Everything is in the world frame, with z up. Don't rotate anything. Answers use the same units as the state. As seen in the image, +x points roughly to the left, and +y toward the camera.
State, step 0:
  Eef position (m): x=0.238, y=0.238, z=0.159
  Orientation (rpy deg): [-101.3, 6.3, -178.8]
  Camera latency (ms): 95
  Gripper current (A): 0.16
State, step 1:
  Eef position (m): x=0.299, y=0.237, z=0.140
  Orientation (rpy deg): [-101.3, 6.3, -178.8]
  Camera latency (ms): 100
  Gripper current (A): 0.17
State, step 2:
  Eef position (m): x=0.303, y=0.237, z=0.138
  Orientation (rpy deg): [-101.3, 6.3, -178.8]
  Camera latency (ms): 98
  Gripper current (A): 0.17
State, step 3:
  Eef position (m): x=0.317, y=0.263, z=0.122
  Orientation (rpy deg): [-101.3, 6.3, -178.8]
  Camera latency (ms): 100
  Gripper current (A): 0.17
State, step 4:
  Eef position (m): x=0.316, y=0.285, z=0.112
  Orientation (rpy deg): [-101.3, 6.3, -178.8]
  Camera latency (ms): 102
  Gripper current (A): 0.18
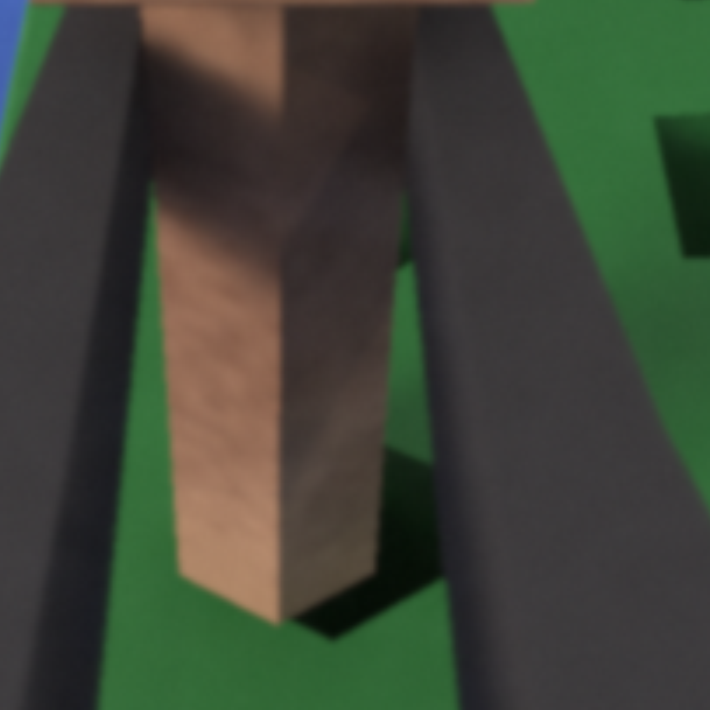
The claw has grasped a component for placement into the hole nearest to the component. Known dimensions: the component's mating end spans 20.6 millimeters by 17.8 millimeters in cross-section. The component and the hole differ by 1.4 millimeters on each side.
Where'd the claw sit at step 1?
x=0.299, y=0.237, z=0.140

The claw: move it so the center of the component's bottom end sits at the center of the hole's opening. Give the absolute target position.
x=0.311, y=0.285, z=0.111
